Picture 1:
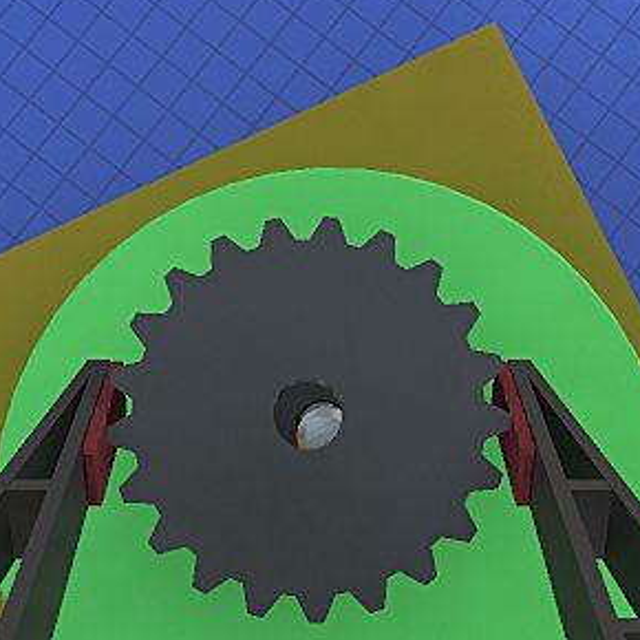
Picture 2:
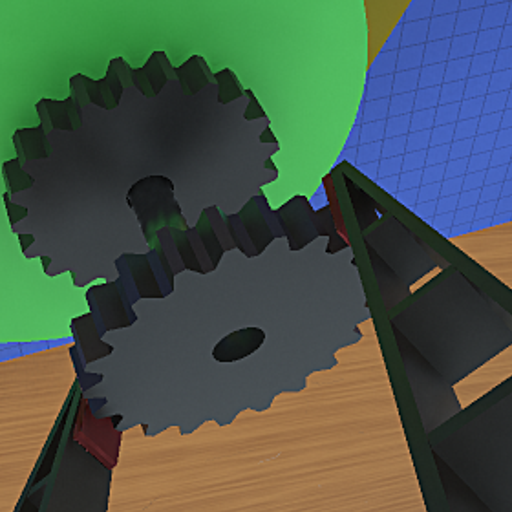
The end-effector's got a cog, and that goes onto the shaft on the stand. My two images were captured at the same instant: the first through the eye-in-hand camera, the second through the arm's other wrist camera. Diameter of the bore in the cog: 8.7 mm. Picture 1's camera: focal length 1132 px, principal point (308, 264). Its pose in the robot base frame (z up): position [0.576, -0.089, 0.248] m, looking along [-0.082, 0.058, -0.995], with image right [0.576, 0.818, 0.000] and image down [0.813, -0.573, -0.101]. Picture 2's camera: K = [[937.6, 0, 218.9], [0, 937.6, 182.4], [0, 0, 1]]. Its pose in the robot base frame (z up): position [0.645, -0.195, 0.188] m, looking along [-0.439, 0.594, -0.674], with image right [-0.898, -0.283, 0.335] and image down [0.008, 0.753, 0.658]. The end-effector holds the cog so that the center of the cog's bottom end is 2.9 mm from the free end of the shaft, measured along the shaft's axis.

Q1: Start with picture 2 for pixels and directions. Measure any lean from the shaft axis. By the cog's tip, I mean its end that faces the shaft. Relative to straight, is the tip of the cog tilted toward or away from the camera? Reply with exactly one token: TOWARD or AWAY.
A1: TOWARD

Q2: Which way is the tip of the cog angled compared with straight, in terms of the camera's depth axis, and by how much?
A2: Toward the camera, 4°

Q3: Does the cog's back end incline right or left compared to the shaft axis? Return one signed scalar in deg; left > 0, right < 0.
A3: 0

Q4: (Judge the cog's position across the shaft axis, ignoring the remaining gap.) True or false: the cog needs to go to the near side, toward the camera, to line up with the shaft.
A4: True
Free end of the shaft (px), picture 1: (325, 436)
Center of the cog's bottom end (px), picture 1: (307, 415)
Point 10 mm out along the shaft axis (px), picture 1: (326, 440)
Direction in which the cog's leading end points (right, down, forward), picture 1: [-0.02, 0.17, 0.99]
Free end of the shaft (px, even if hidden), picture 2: (193, 293)
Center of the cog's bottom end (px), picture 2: (220, 304)
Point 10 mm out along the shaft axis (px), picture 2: (213, 341)
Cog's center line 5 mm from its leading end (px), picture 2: (231, 329)
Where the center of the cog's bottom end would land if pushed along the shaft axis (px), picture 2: (214, 290)
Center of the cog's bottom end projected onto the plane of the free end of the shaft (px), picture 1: (307, 415)

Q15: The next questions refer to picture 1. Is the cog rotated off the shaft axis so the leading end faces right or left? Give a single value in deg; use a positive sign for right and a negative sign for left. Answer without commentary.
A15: -1
